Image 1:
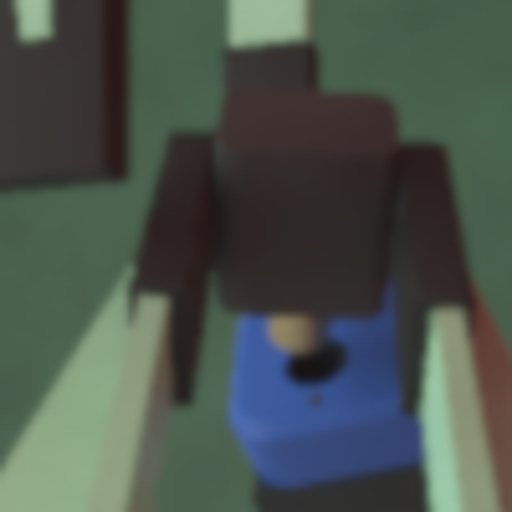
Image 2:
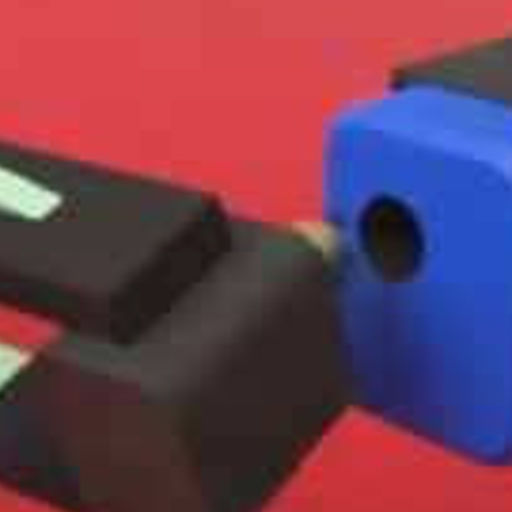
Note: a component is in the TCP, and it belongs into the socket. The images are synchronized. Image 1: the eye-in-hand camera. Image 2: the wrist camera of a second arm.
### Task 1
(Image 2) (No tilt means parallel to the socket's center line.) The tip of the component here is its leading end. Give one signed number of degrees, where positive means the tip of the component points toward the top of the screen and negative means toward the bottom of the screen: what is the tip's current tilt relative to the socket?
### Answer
20
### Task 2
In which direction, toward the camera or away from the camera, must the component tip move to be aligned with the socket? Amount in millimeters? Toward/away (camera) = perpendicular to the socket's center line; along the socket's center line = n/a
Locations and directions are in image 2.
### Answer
toward, 1.9 mm
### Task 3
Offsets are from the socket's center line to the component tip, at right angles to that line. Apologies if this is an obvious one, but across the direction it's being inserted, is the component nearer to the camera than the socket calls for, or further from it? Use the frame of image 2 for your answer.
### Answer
further
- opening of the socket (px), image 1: [316, 362]
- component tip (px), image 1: [299, 334]
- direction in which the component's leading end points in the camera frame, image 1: [-0.08, 0.89, 0.46]
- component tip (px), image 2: [326, 252]
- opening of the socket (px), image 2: [390, 239]
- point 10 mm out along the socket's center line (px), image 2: [326, 264]
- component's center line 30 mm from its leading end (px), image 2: [142, 440]
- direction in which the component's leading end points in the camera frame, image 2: [0.54, -0.55, 0.64]
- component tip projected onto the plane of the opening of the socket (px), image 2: [375, 233]
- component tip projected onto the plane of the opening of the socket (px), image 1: [316, 372]
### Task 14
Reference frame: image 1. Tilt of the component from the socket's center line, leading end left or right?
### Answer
left
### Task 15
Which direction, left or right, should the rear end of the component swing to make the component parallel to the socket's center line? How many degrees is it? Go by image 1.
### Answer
left, 20°
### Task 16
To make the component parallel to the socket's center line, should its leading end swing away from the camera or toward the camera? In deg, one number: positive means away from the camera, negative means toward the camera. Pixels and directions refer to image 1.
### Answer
1
